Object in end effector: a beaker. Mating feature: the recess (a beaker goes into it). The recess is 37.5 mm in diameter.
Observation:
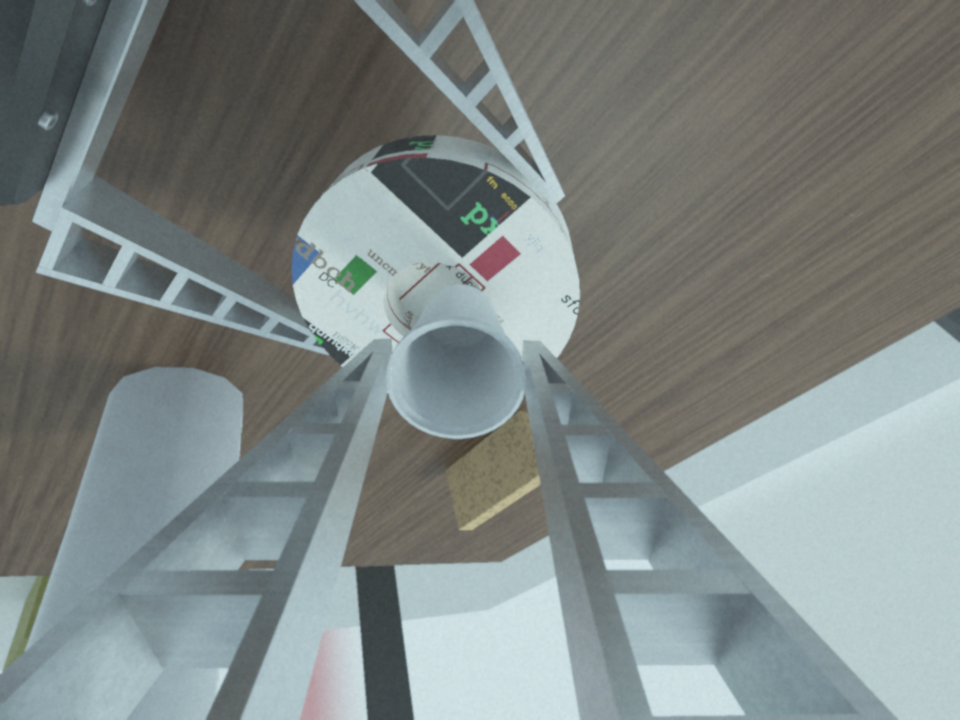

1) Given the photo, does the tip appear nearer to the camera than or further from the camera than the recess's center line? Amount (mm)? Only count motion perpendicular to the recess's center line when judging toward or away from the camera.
nearer, 4.2 mm
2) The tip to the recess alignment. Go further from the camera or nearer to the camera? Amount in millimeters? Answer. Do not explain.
further, 4.2 mm
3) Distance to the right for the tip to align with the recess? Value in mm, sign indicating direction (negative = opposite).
-9.3
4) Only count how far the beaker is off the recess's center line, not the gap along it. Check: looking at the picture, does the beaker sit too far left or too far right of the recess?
Too far right
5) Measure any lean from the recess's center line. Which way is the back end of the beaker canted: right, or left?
It's canted right.
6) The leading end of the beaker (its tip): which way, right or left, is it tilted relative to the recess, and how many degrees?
Left, 2°
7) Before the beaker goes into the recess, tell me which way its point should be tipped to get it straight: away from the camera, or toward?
Toward
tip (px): [460, 317]
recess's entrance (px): [434, 308]
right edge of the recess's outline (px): [485, 318]
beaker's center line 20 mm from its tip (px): [458, 344]
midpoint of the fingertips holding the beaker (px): [457, 353]
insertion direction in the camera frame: [0.06, -0.65, 0.76]
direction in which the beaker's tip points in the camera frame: [-0.02, -0.49, 0.87]
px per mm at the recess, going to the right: 2.8
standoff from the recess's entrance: 8.4 mm
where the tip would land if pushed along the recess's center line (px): [462, 304]
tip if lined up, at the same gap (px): [431, 322]
